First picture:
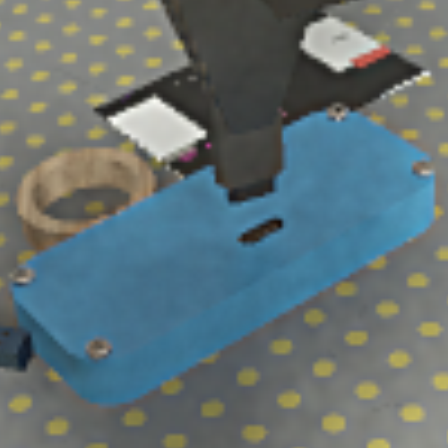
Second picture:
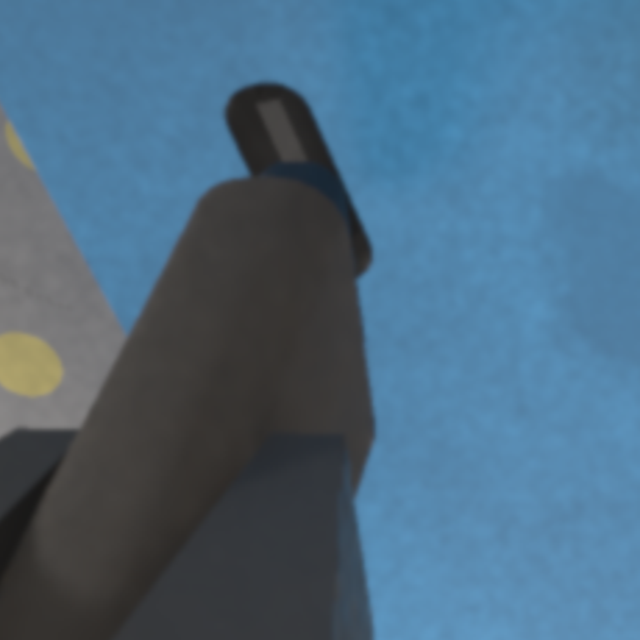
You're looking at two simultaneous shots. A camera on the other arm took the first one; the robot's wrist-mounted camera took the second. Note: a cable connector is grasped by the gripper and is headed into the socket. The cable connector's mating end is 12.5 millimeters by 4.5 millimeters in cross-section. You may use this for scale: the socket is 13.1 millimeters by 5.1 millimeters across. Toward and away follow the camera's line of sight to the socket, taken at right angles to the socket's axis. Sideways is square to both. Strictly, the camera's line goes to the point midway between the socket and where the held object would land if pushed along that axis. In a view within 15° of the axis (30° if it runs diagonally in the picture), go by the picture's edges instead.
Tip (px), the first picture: (251, 194)
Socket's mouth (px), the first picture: (261, 231)
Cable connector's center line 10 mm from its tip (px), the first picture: (248, 161)
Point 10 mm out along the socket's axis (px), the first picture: (258, 199)
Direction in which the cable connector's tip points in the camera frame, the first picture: [0.01, 0.73, 0.68]
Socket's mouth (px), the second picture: (300, 186)
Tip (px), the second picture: (313, 264)
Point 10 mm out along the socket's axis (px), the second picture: (260, 276)
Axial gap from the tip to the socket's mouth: 9.8 mm
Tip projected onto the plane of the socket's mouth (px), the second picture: (349, 177)
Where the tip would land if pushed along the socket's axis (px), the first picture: (254, 225)
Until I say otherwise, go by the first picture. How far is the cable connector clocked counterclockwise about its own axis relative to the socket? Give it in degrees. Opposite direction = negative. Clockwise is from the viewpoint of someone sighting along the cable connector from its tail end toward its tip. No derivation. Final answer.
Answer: -15
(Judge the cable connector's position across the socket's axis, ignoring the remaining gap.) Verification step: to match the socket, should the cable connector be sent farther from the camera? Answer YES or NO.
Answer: NO
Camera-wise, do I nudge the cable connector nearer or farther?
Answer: nearer
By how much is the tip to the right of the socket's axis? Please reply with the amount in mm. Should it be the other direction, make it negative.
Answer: -1.5
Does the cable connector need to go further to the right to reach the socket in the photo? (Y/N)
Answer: Y
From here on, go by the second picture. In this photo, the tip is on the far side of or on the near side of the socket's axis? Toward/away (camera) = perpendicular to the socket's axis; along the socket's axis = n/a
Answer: Near side
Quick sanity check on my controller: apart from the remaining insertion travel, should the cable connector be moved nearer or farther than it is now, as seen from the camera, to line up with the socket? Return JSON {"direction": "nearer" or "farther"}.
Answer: {"direction": "farther"}
